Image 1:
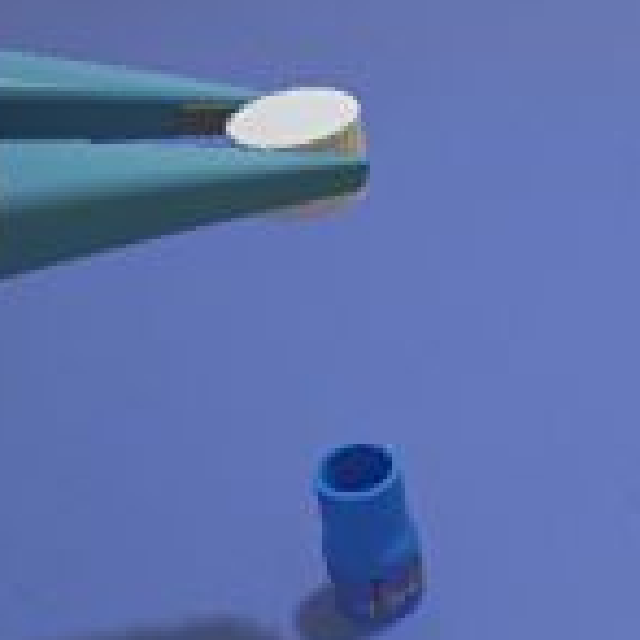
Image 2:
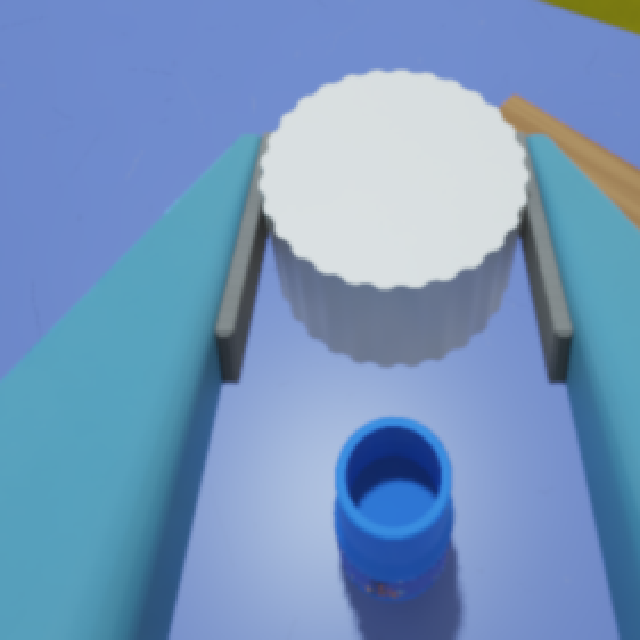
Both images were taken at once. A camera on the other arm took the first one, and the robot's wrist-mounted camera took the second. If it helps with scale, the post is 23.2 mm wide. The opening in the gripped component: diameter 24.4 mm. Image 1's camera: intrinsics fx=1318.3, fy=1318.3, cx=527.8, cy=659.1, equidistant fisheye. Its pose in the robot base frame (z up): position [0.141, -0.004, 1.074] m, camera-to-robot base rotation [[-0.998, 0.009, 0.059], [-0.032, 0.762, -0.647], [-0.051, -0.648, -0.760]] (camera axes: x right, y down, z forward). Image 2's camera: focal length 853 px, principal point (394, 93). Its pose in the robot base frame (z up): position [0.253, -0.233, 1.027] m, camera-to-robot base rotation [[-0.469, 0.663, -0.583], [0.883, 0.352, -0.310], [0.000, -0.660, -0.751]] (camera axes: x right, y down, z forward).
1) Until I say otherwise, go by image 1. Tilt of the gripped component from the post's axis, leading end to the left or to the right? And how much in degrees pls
0°
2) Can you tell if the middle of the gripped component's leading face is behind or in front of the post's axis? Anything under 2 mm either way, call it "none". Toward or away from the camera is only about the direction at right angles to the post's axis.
none
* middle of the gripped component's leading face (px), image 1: (305, 189)
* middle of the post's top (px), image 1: (356, 468)
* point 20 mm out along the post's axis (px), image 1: (344, 408)
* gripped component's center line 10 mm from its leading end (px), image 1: (298, 150)
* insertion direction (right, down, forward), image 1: [0.05, 0.65, 0.76]
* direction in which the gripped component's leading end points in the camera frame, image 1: [0.05, 0.65, 0.76]
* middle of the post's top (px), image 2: (393, 474)
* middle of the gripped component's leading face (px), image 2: (394, 256)
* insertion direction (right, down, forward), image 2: [0.00, 0.66, 0.75]
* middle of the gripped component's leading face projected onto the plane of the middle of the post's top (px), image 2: (394, 475)
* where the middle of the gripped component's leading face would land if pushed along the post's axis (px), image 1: (355, 468)
